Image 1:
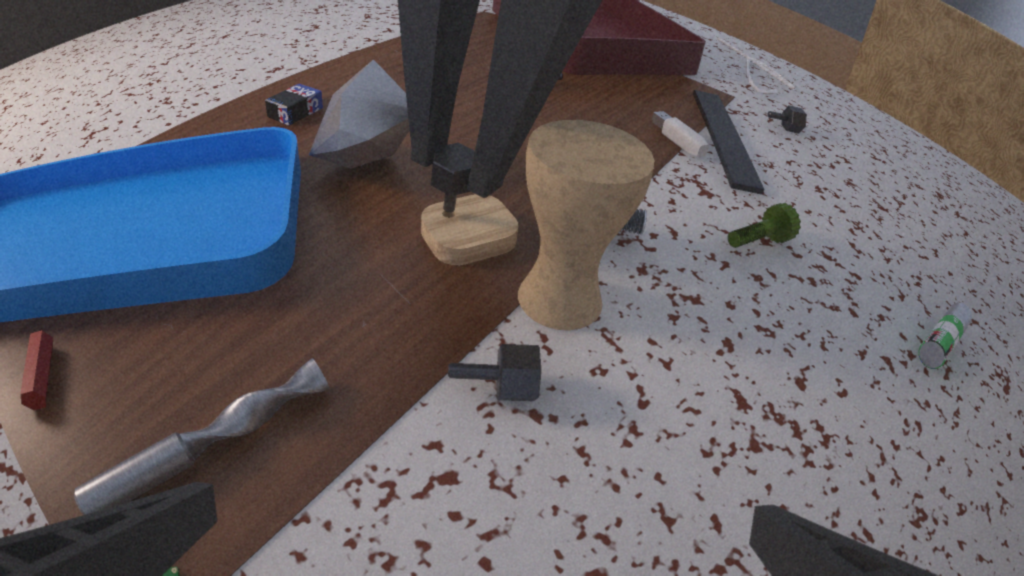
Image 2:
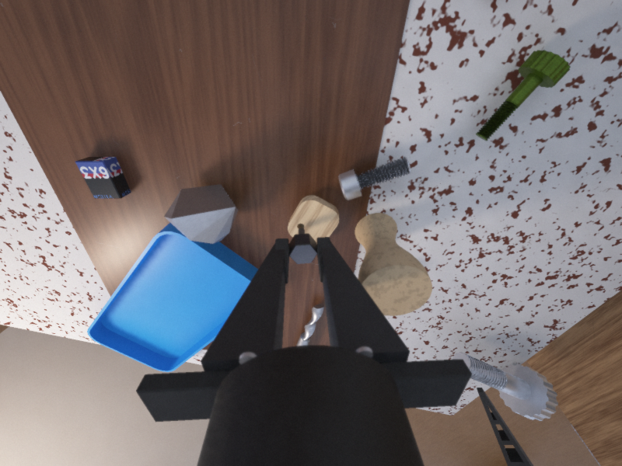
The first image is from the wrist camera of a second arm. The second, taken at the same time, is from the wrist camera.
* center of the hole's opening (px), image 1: x=448, y=213
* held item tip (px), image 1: x=448, y=209
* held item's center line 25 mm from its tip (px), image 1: x=455, y=163
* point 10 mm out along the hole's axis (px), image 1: x=449, y=194
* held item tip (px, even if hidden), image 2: x=301, y=230
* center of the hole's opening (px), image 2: x=300, y=226
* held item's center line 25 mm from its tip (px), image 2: x=303, y=251
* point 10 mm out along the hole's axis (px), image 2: x=299, y=233
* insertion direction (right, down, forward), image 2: [0.07, -0.53, 0.85]
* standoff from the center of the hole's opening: 3.1 mm
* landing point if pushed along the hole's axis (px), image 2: x=301, y=227
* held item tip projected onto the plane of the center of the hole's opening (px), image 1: x=448, y=215
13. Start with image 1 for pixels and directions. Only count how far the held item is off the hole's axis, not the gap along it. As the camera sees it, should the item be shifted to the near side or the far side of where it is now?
the far side
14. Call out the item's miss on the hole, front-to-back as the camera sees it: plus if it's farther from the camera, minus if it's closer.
-1.3 mm
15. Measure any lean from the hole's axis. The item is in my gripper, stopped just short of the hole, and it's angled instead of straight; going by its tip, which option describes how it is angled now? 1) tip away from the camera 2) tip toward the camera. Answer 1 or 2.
1
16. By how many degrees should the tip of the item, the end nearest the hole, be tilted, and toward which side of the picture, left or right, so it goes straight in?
4° to the right
